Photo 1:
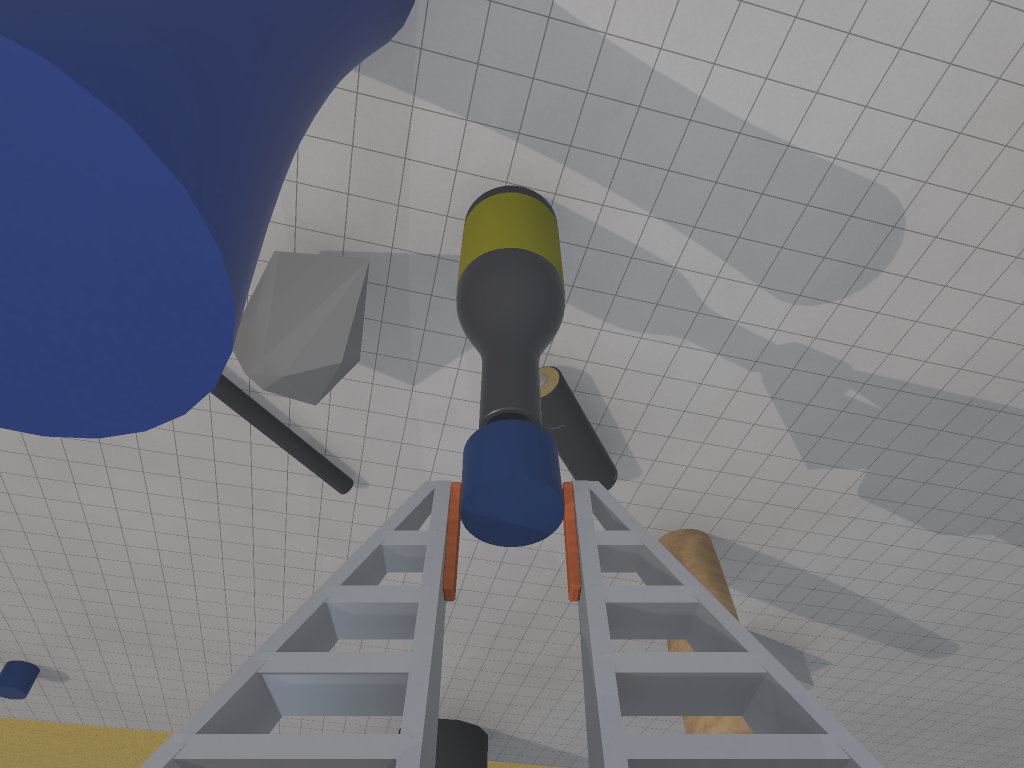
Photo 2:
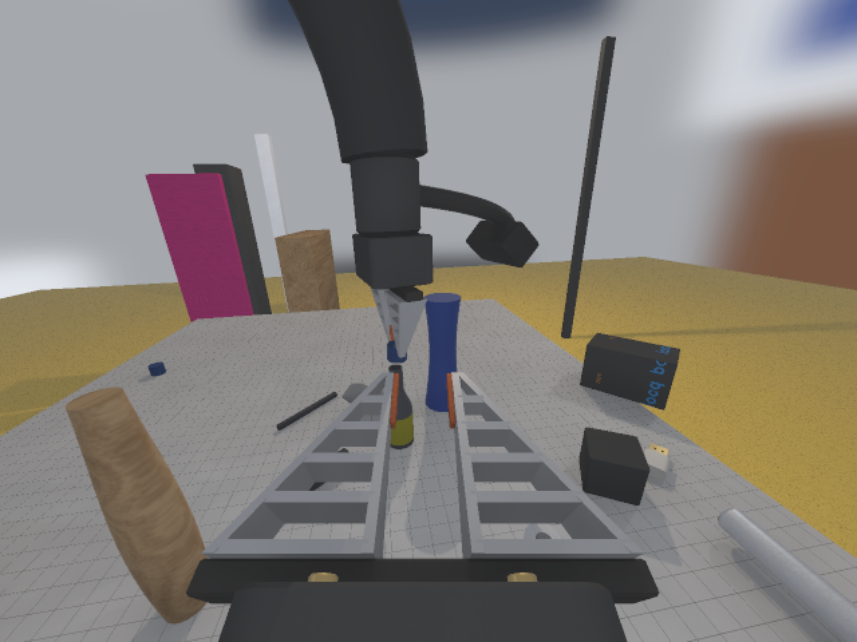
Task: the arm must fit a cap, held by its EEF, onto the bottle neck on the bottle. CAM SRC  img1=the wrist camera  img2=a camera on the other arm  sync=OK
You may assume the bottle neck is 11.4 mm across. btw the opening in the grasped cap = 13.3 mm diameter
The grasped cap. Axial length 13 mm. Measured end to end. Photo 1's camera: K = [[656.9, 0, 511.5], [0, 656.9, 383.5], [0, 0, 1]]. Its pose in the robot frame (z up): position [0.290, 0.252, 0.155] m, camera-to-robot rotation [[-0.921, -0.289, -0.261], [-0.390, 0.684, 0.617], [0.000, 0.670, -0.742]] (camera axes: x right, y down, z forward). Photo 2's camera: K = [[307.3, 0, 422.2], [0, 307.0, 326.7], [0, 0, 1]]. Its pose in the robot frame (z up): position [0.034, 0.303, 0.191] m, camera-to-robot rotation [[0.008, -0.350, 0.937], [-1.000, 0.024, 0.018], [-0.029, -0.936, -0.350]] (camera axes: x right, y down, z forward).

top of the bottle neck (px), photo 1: [510, 431]
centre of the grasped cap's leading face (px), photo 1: [510, 454]
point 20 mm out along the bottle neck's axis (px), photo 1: [510, 523]
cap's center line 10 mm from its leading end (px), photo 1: [512, 498]
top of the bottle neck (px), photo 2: [395, 367]
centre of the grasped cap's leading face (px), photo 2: [396, 359]
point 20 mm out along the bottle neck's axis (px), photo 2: [393, 344]
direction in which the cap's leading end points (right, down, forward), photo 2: [-0.06, 0.94, 0.34]
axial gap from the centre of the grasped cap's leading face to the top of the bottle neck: 0.71 cm
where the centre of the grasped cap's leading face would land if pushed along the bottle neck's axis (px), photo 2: [397, 366]
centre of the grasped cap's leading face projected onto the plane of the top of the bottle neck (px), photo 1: [510, 424]
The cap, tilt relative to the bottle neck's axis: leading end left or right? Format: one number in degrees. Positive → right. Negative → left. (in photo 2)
-5.3
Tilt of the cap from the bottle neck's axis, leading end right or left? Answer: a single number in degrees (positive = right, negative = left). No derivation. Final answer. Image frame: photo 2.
-5.3
